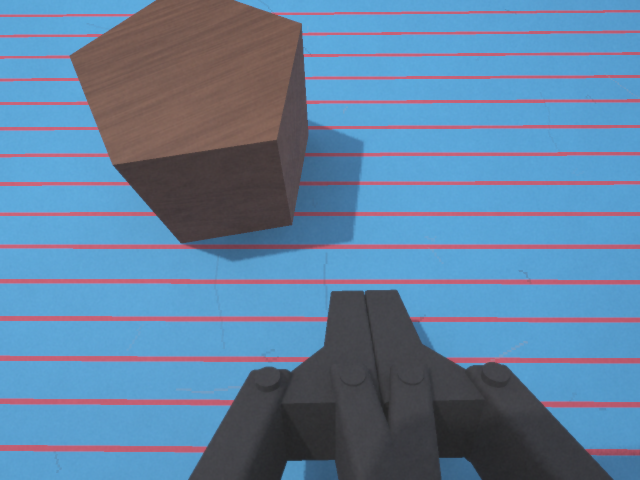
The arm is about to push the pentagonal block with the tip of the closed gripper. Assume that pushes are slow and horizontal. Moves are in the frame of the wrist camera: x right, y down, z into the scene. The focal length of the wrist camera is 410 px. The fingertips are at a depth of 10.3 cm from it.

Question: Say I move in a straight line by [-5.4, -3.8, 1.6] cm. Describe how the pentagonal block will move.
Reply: It slides, and turns clockwise by about 25° (seen from above).

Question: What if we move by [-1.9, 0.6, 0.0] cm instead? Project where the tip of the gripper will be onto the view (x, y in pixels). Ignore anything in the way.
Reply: [286, 341]

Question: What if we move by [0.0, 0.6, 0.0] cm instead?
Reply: [363, 341]

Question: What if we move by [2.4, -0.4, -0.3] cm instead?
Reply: [463, 304]

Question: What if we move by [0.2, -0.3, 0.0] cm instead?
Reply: [370, 303]

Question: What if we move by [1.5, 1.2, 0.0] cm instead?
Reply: [420, 366]
